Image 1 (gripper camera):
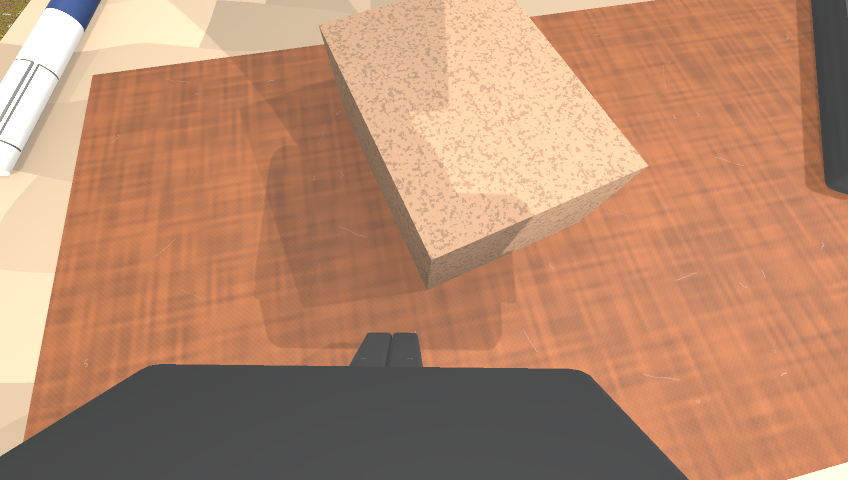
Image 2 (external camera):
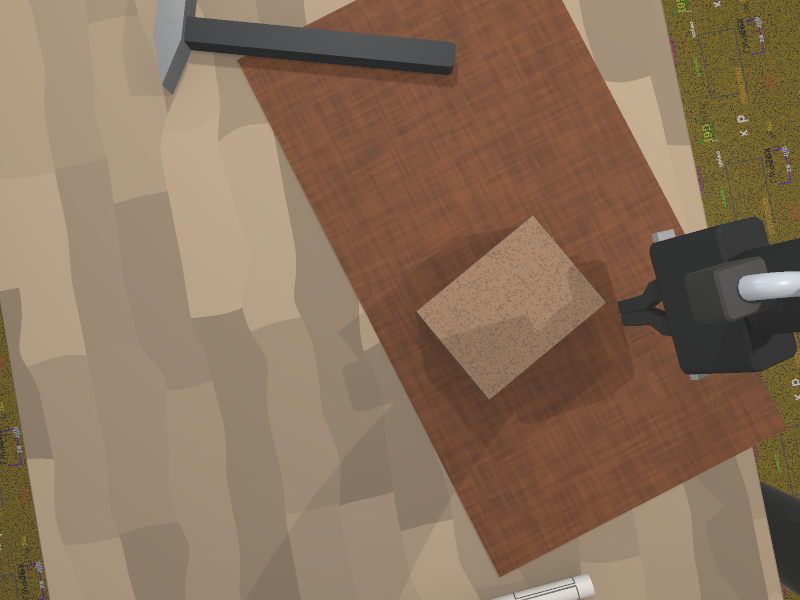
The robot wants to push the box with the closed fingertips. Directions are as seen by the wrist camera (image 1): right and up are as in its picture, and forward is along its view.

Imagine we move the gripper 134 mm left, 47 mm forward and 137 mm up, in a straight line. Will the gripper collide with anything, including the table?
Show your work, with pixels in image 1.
Path of the gripper's tip: (392, 348) to (152, 62)
Height above the table: 14 mm to 14 mm
Nothing is in the way.
Answer: No
